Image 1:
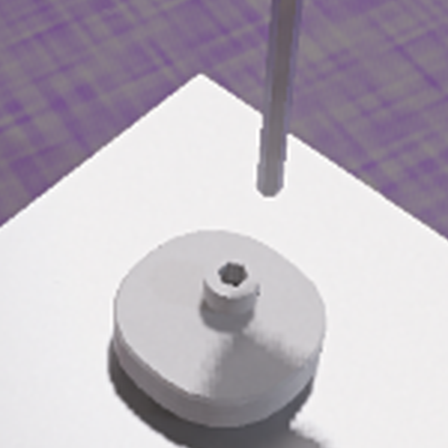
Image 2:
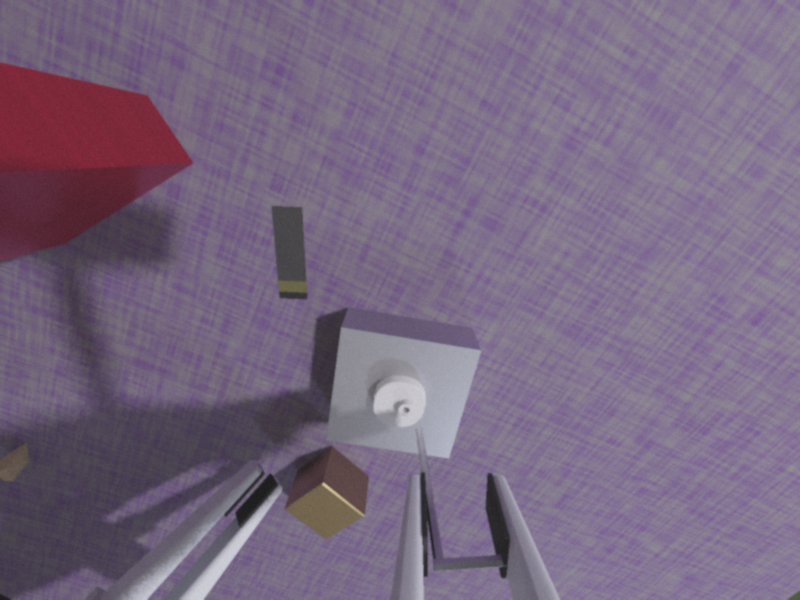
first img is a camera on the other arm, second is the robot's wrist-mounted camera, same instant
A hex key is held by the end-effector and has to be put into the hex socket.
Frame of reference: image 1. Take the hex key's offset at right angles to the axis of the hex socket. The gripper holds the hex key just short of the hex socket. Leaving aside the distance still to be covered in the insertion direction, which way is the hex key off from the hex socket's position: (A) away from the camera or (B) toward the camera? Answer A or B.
A

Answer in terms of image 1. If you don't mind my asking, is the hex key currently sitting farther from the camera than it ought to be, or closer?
farther

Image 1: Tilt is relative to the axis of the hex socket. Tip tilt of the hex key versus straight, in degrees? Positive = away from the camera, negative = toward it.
-5°

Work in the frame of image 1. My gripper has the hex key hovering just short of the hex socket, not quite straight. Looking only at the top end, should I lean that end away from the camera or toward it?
Toward the camera.

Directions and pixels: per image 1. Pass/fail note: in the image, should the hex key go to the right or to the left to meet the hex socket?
To the left

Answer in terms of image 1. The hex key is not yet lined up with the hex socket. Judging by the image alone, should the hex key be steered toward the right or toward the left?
Toward the left
